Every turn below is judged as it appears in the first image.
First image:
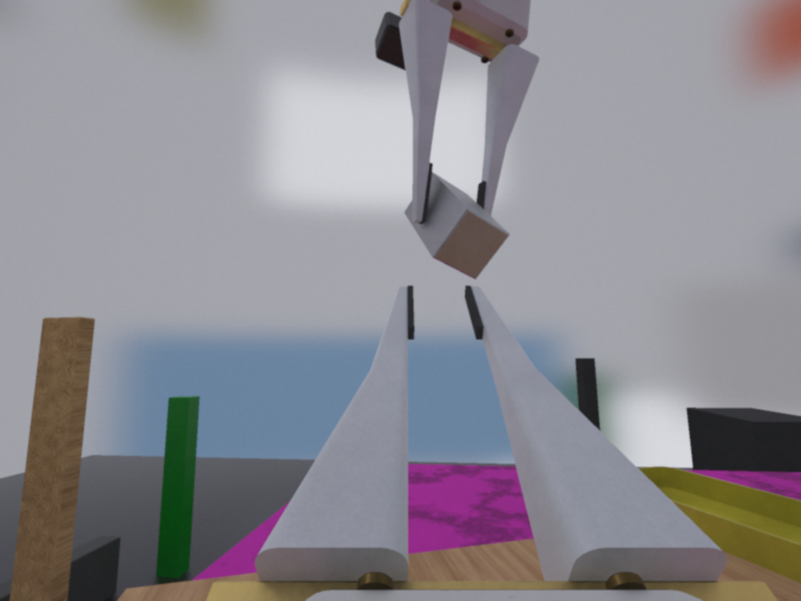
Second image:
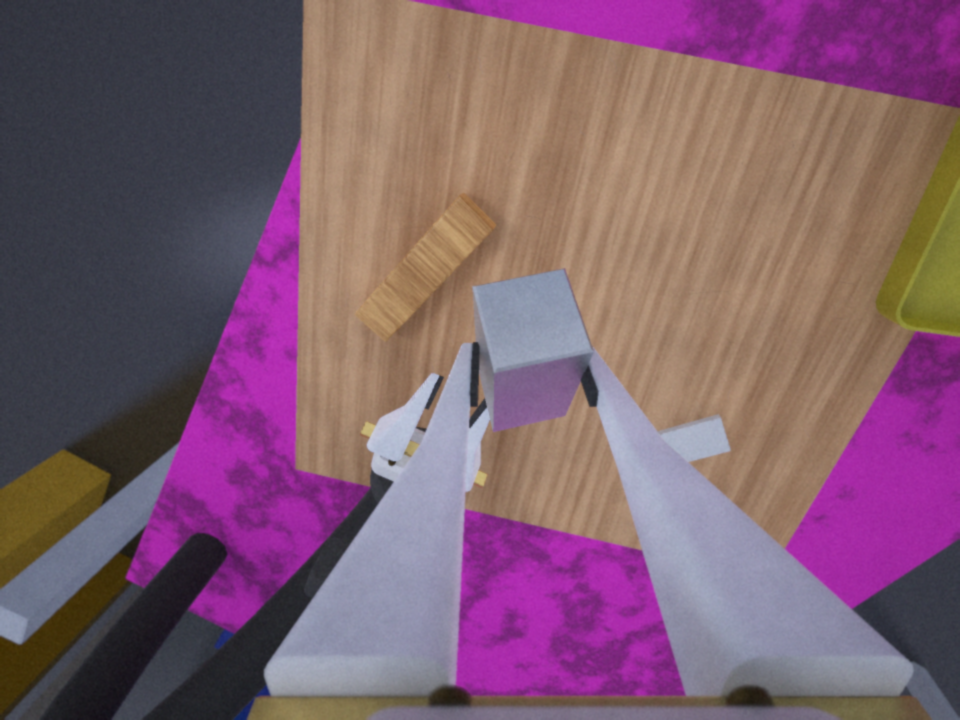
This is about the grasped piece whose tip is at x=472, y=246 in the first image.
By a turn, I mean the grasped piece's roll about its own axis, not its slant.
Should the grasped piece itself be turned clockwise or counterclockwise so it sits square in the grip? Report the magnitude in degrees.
13 degrees counterclockwise
